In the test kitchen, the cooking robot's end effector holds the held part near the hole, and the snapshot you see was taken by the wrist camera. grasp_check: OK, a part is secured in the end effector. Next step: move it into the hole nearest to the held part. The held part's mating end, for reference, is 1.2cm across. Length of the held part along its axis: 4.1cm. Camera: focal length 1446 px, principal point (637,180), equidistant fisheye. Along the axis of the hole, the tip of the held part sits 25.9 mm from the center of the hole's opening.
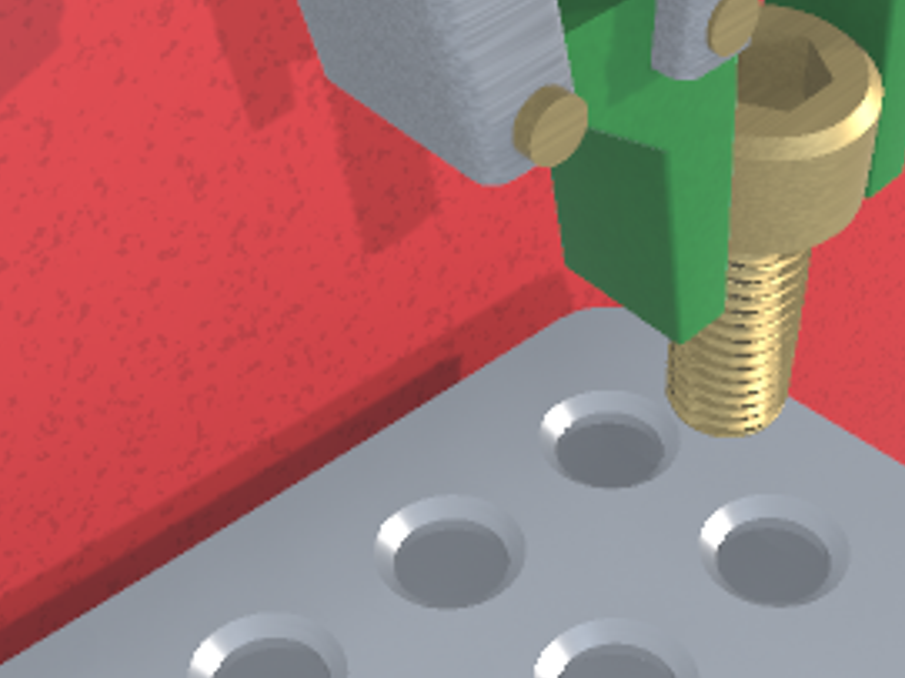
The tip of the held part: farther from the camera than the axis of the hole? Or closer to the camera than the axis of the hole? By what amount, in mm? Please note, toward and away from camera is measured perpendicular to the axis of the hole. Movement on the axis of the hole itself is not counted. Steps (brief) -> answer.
Tip at (725,392), hole at (775,548)
Gap along the axis ≈ 25.9 mm
Pushed straight in, it lands at (709,566)
Its miss has a component of 24.5 px closer to the camera
Scale that way ≈ 6.8 px/mm
Offset = 24.5 / 6.8 = 3.6 mm
So: 3.6 mm closer

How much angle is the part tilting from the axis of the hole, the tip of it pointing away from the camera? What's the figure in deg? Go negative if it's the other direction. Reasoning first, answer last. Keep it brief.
Tip at (725,392)
30 mm back along its center line: (753,167)
If it were straight, that would be at (748,129)
The difference has a component of 32.2 px closer to the camera
At about 6.5 px/mm, that's 32.2 / 6.5 = 5.0 mm
Its back end leans asin(5.0 / 30) = 10° that way, so its tip points farther from the camera
So: 10

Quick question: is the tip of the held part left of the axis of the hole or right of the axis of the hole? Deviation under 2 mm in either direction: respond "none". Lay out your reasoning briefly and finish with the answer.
Tip at (725,392), hole at (775,548)
Gap along the axis ≈ 25.9 mm
Pushed straight in, it lands at (709,566)
Its miss has a component of 63.0 px left
Scale that way ≈ 9.11 px/mm
Offset = 63.0 / 9.11 = 6.9 mm
So: Left

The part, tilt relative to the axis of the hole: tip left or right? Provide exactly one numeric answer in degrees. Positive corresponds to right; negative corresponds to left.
-2
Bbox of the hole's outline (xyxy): [717, 507, 832, 592]
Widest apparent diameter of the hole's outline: 115 px
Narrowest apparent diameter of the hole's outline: 85 px
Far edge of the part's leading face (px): (732,347)
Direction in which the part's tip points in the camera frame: [-0.03, 0.72, 0.69]
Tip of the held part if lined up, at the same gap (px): (798,375)
